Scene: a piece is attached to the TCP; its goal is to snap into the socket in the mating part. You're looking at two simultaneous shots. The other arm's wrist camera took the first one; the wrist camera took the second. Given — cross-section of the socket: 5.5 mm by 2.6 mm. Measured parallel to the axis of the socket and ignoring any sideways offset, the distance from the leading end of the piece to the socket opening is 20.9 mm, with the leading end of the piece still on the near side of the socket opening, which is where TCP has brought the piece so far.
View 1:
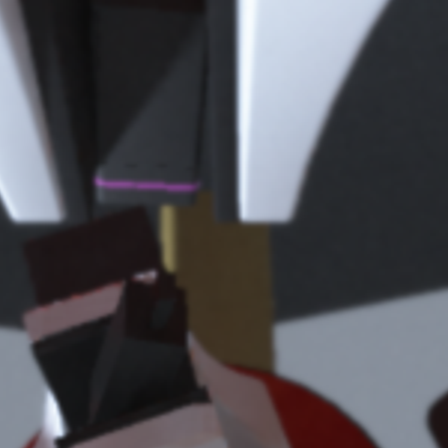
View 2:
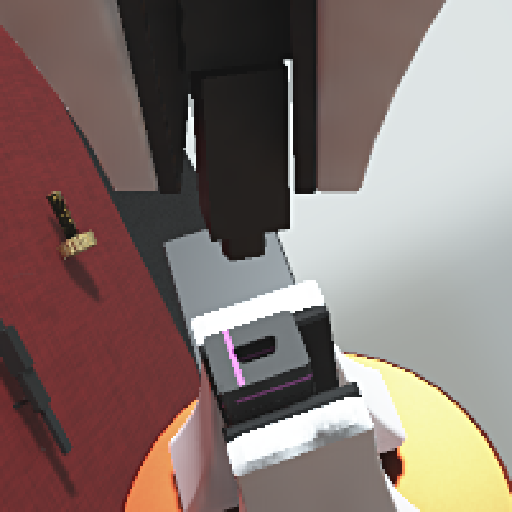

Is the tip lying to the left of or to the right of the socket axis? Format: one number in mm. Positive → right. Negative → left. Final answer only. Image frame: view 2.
1.7
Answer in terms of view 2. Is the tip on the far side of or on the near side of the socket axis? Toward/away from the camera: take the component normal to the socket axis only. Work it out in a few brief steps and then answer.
View 2: tip at [245, 253], socket at [255, 350]
View 1: tip at [167, 284], socket at [149, 151]
Let g be the gap along the axis, d the offset away from view 2's camera, and s the offset to the right in view 2
s ≈ 1.7 mm
In view 2 it looks 10.0 mm out along the axis: 0.57 g + 0.82 d - 0.01 s = 10.0
In view 1 it looks 2.3 mm across the axis (right is positive): -1.0 d + 0.04 s = 2.3
Solving: g = 20.8 mm, d = -2.2 mm
Final answer: near side
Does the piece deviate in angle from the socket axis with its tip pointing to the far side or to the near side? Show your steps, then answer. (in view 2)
If it were straight, the piece would be seen about 40° from end-on
It's seen about 54° from end-on
Its tail end leans 54 - 40 = 14° to the far side, so its tip points to the near side
Final answer: near side
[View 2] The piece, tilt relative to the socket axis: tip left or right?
left
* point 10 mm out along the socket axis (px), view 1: [147, 213]
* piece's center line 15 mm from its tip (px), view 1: [134, 369]
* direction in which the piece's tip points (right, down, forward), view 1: [0.29, -0.70, -0.66]
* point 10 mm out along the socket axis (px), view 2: [242, 302]
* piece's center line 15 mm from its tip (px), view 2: [240, 130]
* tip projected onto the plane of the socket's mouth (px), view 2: [272, 361]
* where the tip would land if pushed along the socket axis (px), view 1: [174, 166]
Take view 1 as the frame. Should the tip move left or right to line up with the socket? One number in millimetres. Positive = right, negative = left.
-2.3
